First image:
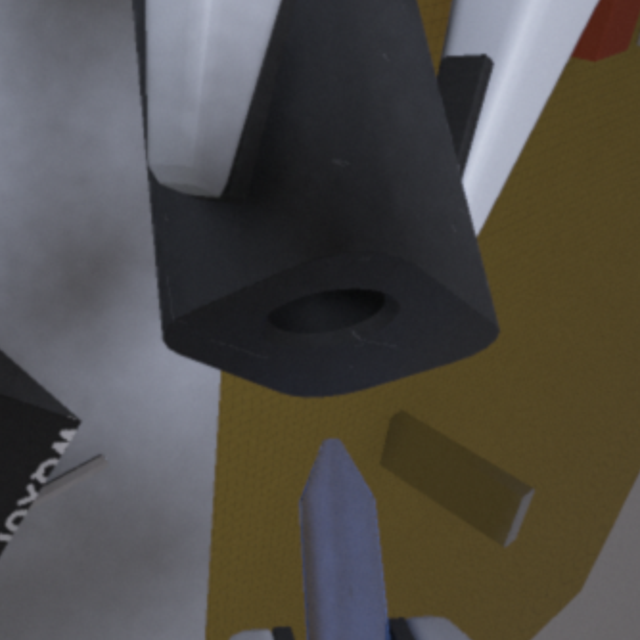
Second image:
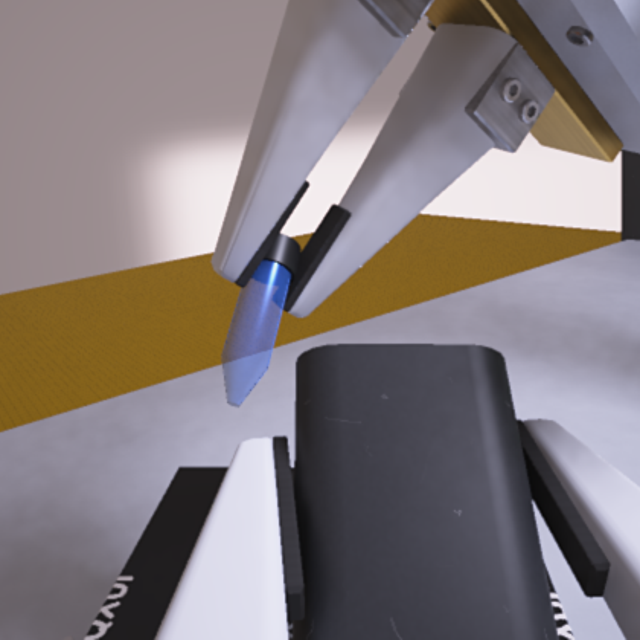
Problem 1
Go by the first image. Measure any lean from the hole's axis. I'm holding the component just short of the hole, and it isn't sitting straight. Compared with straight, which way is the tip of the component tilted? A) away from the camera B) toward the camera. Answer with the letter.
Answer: A

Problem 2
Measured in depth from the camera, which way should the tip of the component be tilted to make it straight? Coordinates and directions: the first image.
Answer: Toward the camera

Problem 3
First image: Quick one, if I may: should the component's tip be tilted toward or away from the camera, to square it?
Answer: Toward

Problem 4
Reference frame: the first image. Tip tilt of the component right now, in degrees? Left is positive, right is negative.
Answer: -4°

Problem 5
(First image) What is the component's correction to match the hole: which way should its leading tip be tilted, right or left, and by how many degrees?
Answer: Left, 4 degrees

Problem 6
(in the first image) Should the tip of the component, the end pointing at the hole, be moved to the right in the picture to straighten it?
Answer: No

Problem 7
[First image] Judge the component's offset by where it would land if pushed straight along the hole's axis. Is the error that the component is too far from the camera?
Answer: Yes

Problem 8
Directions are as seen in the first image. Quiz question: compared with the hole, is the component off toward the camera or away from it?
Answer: Away from it
